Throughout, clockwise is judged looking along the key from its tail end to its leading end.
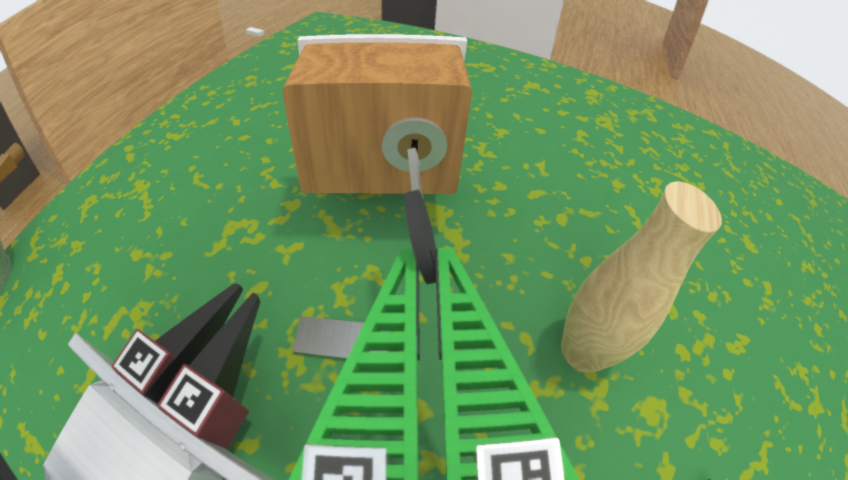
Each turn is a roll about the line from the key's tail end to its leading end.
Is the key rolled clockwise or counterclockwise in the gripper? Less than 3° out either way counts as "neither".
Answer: counterclockwise
